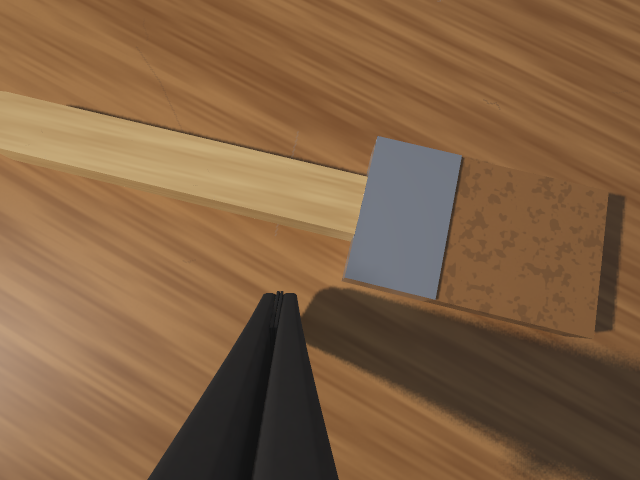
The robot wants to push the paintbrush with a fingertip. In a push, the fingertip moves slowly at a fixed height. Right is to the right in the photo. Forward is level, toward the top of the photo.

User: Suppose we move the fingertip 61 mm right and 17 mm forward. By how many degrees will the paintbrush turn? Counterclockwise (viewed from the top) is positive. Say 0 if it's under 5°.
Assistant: 11
